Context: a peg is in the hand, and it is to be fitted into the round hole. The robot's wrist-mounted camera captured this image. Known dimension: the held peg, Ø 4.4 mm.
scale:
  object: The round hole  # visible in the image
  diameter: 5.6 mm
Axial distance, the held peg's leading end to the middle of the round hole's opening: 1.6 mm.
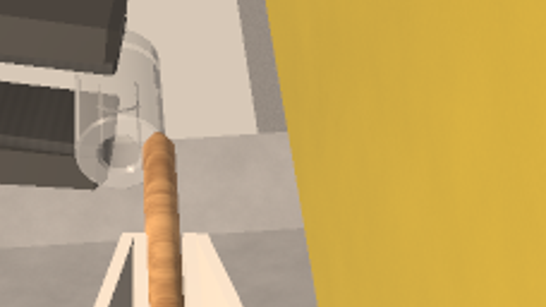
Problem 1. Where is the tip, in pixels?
(158, 138)
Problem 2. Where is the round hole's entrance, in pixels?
(120, 154)
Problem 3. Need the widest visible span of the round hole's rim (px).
41
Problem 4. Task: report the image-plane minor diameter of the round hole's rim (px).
32
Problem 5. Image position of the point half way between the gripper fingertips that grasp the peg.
(163, 271)
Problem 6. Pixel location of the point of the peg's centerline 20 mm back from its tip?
(162, 229)
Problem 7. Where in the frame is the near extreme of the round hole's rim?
(119, 138)
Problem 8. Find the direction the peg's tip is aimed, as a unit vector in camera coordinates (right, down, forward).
[0.01, -0.55, 0.83]
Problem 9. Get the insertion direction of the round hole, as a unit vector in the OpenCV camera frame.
[-0.01, -0.57, 0.82]
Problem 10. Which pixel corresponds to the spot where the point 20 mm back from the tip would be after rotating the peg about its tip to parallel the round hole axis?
(165, 232)
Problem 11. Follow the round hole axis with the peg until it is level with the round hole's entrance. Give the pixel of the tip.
(157, 131)
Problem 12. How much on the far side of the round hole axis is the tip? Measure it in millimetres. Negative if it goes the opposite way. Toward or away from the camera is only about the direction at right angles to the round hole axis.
-3.6
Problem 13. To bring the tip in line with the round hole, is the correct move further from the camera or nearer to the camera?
further
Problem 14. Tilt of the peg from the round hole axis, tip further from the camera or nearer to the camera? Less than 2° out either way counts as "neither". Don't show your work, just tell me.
neither
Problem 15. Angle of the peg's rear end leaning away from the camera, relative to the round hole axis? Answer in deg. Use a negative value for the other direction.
-1
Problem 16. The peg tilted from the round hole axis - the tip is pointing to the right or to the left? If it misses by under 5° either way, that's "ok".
ok
